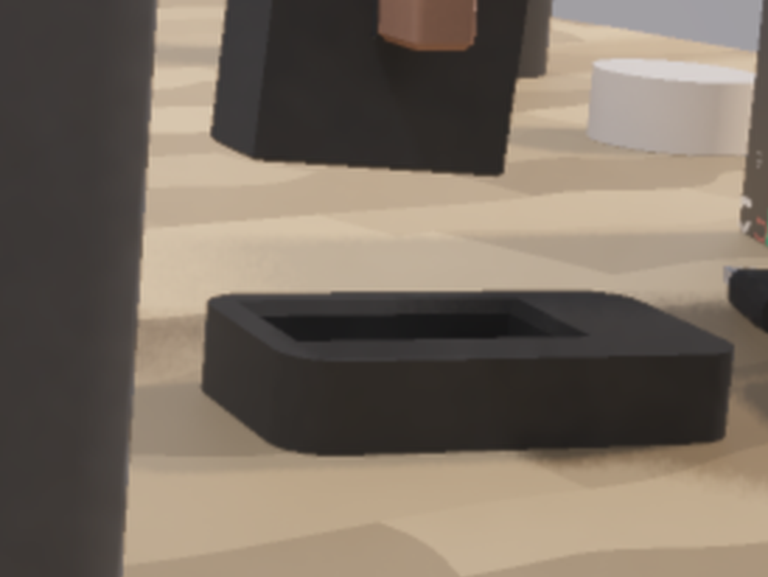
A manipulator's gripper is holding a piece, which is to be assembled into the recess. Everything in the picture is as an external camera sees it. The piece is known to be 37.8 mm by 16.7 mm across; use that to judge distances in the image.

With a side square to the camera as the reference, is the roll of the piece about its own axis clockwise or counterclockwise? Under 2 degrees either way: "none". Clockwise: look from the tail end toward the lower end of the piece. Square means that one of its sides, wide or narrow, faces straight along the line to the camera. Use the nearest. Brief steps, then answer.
Across its lower end, its midline runs from [234, 151] to [472, 167]
Square to the camera, that would run from [226, 142] to [486, 176]
So it's rolled about 25° counterclockwise
Answer: counterclockwise

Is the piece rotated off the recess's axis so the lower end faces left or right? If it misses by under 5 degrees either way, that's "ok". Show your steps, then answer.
Lower end at [356, 159]
10 mm back along its center line: [365, 88]
If it were straight, that would be at [361, 88]
The difference has a component of 3.7 px right
At about 7.21 px/mm, that's 3.7 / 7.21 = 0.5 mm
Its tail end leans asin(0.5 / 10) = 3° that way, so its lower end points left
Answer: ok

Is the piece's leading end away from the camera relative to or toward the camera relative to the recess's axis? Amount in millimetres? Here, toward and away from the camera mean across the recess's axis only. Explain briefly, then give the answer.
Lower end at [356, 159], recess at [412, 318]
Gap along the axis ≈ 27.5 mm
Pushed straight in, it lands at [341, 351]
Its miss has a component of 38.2 px toward the camera
Scale that way ≈ 1.5 px/mm
Offset = 38.2 / 1.5 = 25.5 mm
Answer: toward, 25.5 mm

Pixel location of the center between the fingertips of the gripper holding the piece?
[377, 30]

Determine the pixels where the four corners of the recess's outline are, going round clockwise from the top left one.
[251, 303], [509, 300], [574, 333], [304, 338]

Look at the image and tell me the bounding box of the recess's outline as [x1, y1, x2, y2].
[251, 300, 574, 338]

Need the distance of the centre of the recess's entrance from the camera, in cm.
38.9 cm

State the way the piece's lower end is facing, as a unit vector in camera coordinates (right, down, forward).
[-0.12, 0.98, 0.18]

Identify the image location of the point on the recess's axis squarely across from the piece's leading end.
[426, 138]
